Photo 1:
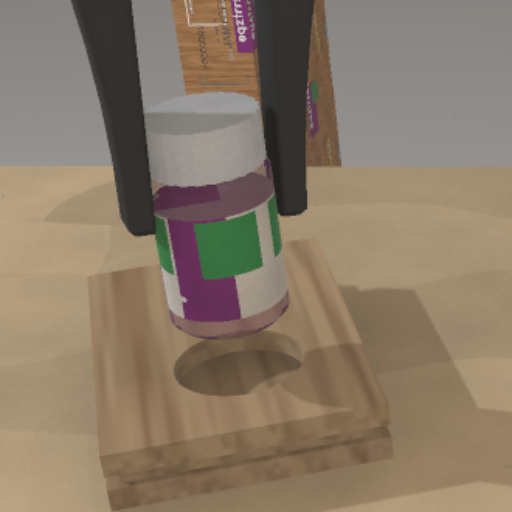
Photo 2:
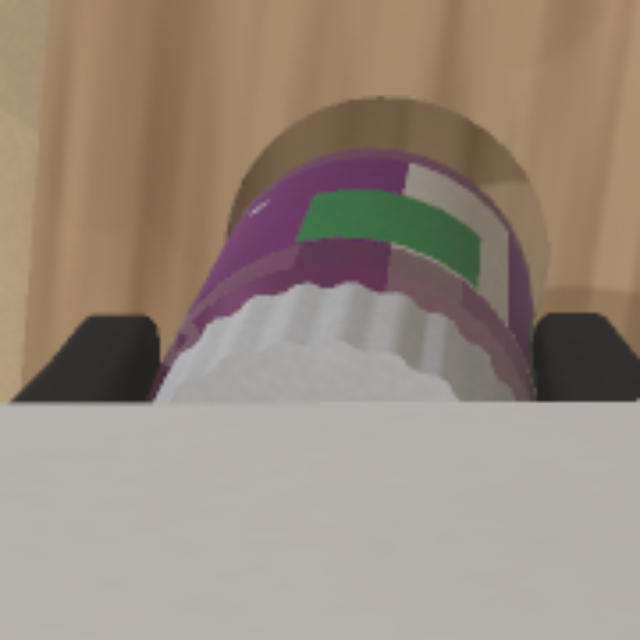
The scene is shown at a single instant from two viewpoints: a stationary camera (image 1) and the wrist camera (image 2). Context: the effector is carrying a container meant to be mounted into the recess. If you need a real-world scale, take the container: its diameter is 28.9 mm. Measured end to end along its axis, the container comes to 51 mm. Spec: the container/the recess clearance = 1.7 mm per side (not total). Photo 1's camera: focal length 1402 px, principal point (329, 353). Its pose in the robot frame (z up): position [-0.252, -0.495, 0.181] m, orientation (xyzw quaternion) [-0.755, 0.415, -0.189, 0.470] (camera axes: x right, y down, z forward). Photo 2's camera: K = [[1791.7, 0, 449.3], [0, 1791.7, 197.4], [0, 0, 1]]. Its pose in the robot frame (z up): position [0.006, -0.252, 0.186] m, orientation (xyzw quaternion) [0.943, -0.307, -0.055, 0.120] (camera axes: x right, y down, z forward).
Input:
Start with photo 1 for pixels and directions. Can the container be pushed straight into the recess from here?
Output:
Yes. It's lined up and straight, so slide it straight in.
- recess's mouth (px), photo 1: (239, 361)
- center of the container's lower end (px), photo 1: (230, 314)
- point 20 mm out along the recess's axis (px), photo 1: (227, 289)
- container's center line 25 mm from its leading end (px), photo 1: (215, 219)
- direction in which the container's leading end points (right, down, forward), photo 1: [0.11, 0.87, 0.49]
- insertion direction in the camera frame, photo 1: [0.10, 0.87, 0.49]
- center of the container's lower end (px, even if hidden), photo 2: (376, 294)
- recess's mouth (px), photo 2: (387, 255)
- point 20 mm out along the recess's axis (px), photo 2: (372, 320)
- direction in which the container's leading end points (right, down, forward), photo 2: [0.03, -0.26, 0.97]
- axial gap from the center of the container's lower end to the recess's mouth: 13.0 mm
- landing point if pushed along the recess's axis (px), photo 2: (385, 253)
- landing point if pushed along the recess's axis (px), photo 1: (238, 361)

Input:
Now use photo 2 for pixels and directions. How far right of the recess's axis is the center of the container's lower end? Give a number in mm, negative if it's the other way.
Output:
-0.2
